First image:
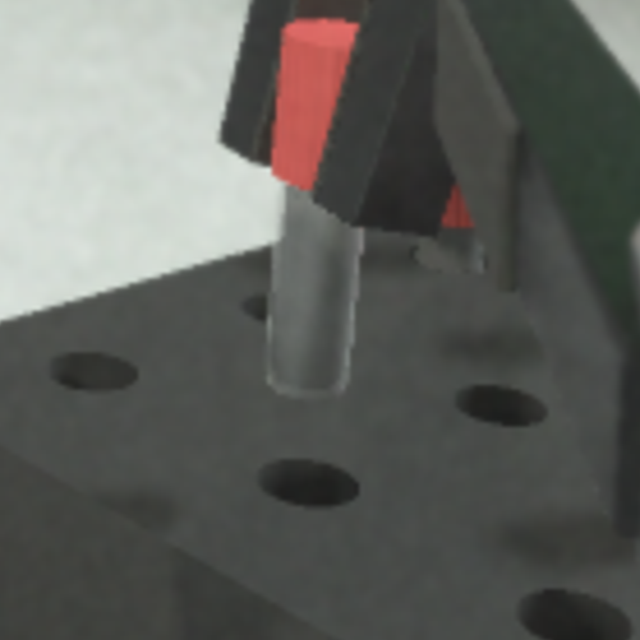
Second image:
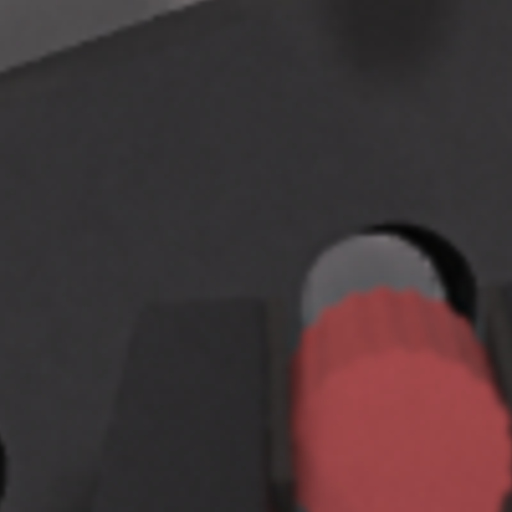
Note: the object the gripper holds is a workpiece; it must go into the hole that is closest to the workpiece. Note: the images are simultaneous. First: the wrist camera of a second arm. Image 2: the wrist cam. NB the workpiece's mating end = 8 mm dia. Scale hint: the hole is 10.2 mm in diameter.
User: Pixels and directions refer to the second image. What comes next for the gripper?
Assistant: Move the workpiece 2 mm to the right and 3 mm toward the bottom of the picture. Then push it straight in.
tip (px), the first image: (304, 384)
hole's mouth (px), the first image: (307, 482)
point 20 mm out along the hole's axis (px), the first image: (326, 288)
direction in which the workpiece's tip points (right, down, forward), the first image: [-0.07, 0.98, 0.19]
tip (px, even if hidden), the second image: (371, 300)
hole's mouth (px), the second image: (397, 304)
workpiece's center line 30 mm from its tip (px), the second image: (397, 432)
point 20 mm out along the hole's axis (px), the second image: (415, 379)
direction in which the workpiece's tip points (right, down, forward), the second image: [-0.02, -0.15, 0.99]
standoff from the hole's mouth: 11 mm
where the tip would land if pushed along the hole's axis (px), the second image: (364, 262)
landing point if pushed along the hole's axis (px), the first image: (293, 495)
